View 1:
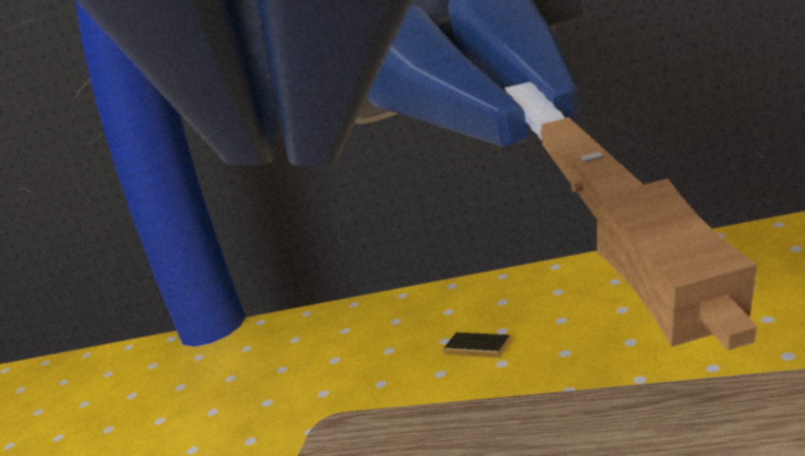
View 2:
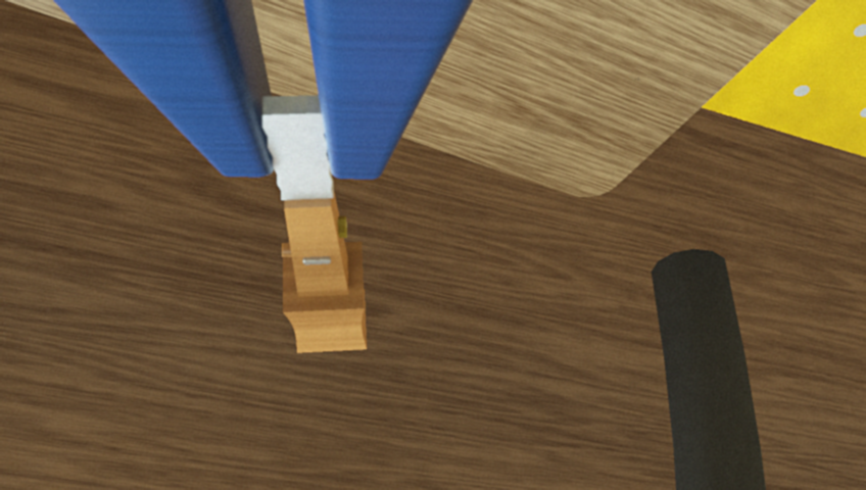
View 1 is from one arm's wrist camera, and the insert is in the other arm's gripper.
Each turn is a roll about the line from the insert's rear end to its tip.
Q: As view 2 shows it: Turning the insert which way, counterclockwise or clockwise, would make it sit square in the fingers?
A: Clockwise

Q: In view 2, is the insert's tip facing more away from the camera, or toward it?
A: Away

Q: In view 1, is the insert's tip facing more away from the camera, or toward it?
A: Toward
